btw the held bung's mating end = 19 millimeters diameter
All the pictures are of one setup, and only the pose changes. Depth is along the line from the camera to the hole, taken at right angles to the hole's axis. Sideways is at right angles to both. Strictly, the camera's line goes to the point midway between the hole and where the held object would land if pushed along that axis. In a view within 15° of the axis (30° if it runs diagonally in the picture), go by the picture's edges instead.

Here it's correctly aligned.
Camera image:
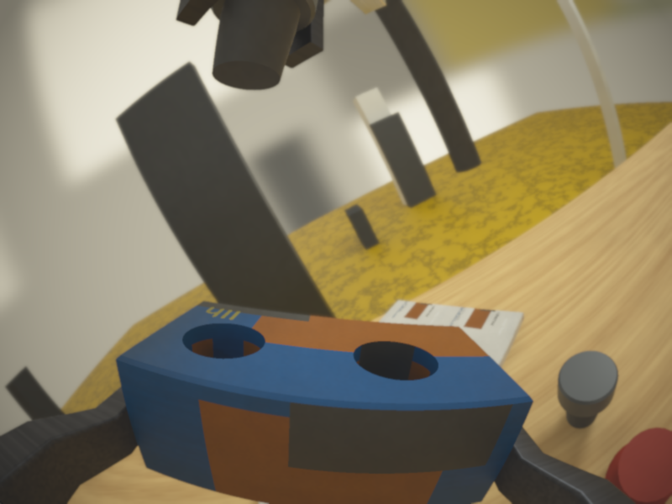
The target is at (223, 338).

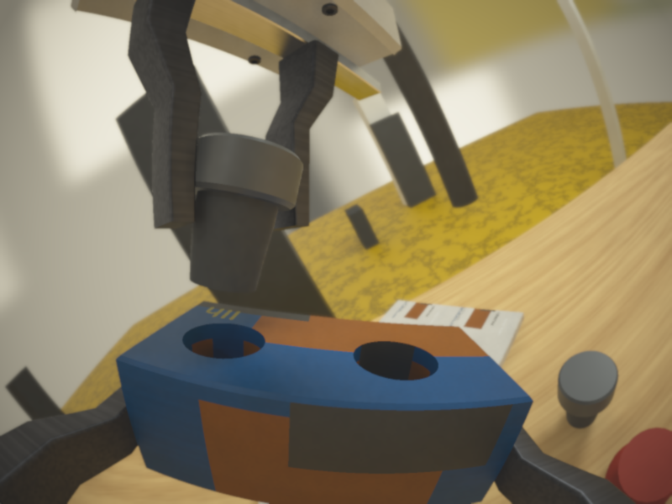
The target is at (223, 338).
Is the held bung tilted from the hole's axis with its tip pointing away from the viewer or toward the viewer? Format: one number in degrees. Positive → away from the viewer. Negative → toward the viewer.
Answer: -4
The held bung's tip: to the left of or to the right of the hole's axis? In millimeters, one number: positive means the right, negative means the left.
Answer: -0.2
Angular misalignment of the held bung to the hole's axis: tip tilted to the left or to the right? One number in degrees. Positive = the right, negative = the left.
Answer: -7
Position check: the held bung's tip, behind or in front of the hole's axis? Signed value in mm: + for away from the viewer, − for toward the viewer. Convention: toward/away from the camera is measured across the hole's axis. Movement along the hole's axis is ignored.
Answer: 3.0

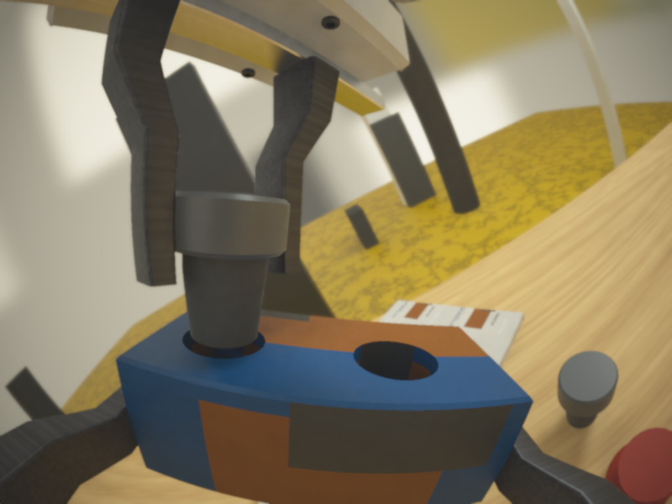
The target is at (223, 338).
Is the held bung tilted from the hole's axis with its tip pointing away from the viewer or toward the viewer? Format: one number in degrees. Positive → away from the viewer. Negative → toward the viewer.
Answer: 0
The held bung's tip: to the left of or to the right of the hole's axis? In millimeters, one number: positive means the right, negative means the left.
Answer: 0.1
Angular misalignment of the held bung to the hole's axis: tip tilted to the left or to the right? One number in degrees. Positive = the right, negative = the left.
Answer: 0
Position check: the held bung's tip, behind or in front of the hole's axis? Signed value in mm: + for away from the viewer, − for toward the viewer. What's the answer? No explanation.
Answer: 0.3

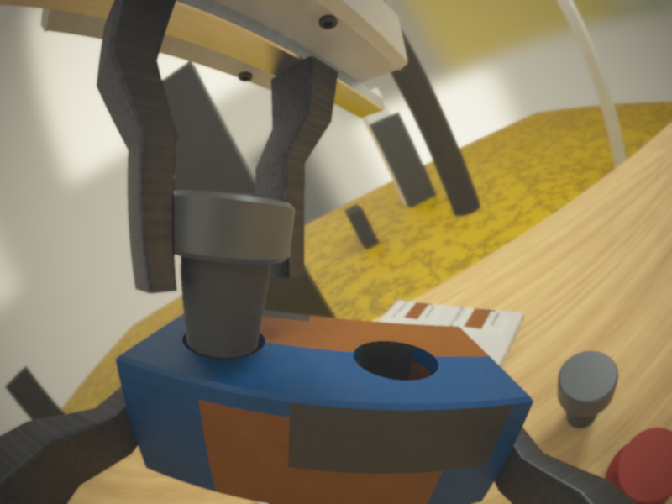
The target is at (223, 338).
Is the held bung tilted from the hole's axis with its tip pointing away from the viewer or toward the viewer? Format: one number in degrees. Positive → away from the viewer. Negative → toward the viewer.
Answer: -2
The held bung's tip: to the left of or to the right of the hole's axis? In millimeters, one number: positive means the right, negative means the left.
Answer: -0.3
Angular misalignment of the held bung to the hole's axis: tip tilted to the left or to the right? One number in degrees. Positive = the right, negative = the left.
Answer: -2
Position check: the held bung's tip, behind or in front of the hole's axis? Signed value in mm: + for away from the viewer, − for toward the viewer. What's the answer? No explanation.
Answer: -3.3

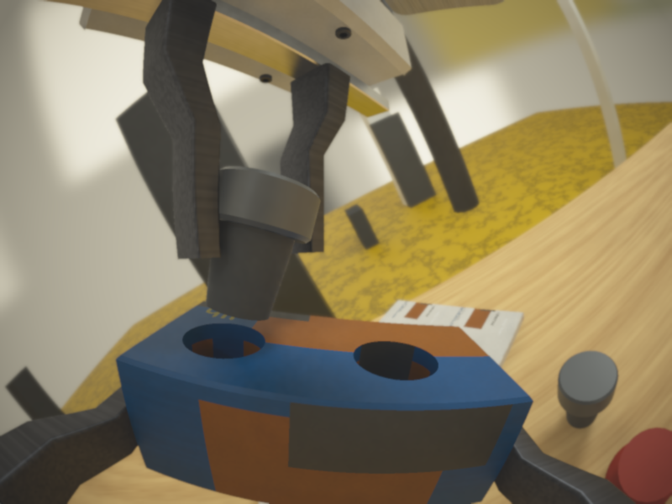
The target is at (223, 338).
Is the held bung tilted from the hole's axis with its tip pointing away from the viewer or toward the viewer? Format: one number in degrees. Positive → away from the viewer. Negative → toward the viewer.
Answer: -7
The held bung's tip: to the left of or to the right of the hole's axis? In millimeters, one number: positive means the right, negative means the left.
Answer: 3.3
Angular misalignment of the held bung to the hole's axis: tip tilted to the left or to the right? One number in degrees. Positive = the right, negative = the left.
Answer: -11
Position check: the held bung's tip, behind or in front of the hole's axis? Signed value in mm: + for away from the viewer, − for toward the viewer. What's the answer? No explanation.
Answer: 4.0

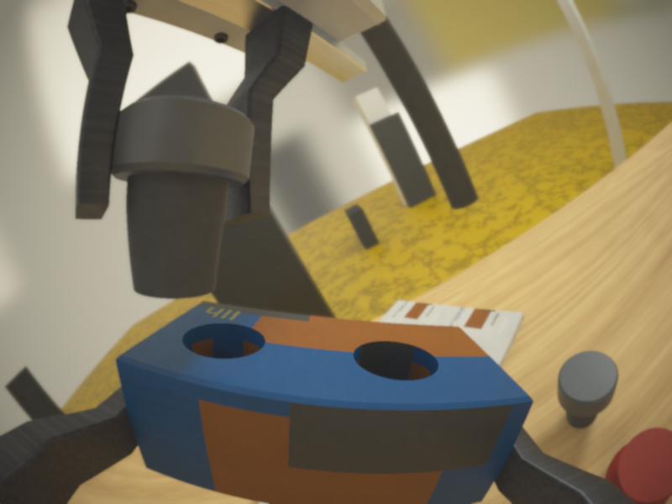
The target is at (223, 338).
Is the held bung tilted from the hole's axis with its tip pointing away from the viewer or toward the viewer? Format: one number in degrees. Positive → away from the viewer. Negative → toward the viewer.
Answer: -2
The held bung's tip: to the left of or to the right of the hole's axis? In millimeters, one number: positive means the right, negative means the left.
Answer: -10.3
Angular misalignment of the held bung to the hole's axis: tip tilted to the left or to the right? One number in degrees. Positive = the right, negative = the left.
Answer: 0
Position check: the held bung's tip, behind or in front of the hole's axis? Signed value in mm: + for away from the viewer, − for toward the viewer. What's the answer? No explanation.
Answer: -9.0

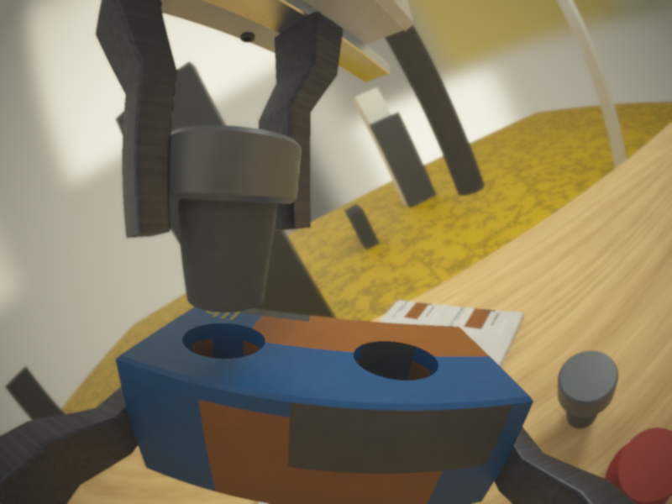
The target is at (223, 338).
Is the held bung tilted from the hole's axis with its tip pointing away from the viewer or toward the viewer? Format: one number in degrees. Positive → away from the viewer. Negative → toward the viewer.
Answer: 3
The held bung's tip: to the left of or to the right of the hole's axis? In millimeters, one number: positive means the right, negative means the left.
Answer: 0.4
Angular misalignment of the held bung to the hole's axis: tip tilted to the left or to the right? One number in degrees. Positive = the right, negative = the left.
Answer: 1
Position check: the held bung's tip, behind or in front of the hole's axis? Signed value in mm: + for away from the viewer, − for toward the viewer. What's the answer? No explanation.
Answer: -5.8

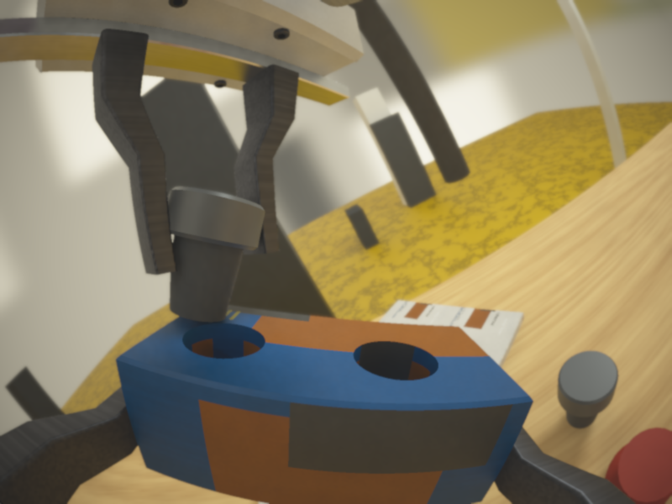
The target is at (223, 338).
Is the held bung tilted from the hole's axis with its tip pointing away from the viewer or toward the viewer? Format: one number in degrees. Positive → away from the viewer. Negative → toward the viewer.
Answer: -5
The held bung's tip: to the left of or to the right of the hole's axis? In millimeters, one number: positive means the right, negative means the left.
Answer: -6.5
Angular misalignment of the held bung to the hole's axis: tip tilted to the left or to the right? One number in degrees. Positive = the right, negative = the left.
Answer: -9
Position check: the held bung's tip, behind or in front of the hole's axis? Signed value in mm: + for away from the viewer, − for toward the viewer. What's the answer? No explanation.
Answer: 13.8
